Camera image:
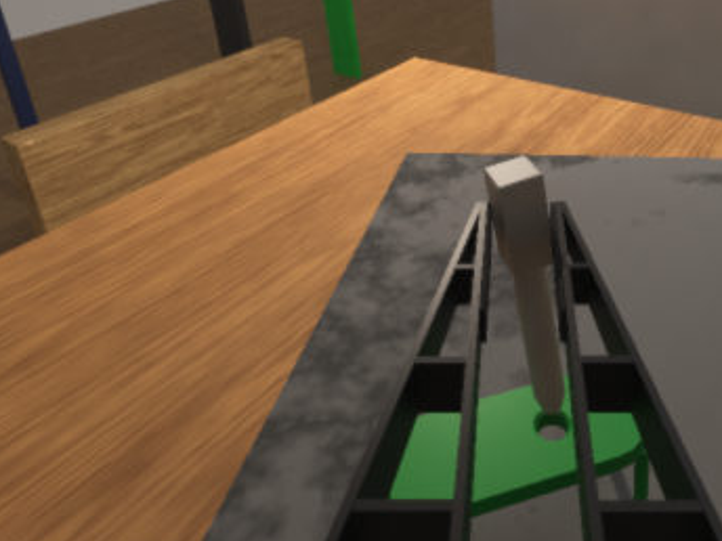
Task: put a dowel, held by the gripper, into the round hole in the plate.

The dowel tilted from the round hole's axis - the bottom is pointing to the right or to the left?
right

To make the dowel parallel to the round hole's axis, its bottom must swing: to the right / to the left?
left

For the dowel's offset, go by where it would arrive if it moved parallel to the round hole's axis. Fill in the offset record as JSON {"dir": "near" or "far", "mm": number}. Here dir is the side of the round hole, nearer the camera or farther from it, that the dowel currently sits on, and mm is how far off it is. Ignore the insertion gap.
{"dir": "near", "mm": 8.0}

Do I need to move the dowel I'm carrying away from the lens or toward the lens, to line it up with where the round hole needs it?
I need to move it away from the lens.

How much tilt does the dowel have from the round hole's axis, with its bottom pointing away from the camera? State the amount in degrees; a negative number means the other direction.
0

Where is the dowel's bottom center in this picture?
[551, 405]

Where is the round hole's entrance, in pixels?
[552, 424]

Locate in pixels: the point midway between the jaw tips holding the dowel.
[521, 215]

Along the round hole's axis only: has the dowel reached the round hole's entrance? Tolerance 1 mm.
no

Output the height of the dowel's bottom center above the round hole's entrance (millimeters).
18.0 mm

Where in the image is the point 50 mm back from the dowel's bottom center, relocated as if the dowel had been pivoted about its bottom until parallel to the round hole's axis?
[547, 277]

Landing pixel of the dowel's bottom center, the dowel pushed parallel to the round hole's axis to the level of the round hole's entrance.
[552, 446]
